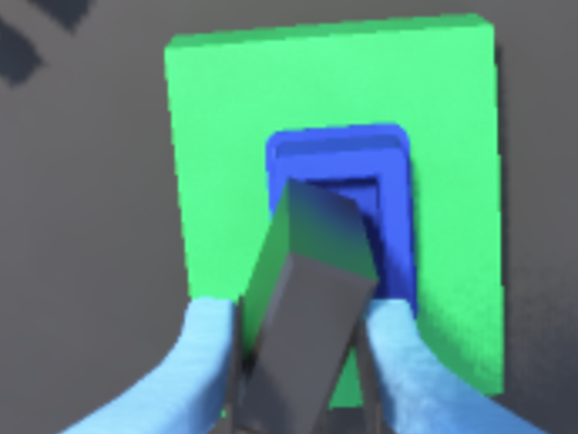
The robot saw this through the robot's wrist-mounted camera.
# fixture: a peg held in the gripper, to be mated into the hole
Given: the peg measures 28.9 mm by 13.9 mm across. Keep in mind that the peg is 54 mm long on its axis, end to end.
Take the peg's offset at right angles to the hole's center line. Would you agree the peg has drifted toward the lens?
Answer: Yes
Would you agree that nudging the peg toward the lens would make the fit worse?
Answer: Yes
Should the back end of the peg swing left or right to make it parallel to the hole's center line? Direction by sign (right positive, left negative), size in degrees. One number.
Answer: 0
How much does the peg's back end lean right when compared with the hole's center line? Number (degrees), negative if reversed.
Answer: 0
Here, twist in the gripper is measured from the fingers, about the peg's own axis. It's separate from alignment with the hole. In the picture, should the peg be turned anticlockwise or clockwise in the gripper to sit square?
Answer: anticlockwise
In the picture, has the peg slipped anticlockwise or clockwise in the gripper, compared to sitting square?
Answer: clockwise
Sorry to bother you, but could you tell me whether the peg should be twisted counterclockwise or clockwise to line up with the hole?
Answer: Counterclockwise
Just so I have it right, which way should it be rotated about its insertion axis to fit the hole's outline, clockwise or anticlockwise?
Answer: Anticlockwise
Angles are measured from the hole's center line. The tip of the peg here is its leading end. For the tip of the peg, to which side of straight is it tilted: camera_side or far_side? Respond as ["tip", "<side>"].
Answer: ["tip", "far_side"]
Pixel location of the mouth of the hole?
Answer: (346, 253)
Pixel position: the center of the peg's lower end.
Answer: (296, 255)
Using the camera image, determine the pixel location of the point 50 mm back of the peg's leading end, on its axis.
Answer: (299, 348)
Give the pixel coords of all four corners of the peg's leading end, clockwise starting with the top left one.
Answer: (291, 182), (348, 202), (300, 326), (245, 307)
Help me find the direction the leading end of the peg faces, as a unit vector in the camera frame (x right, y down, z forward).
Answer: [0.00, -0.24, 0.97]
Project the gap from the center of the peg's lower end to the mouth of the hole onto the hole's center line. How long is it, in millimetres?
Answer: 3.7 mm
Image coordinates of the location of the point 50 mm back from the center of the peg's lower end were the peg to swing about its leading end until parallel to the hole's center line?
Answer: (297, 361)
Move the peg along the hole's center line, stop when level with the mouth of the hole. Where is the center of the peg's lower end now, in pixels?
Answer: (296, 249)
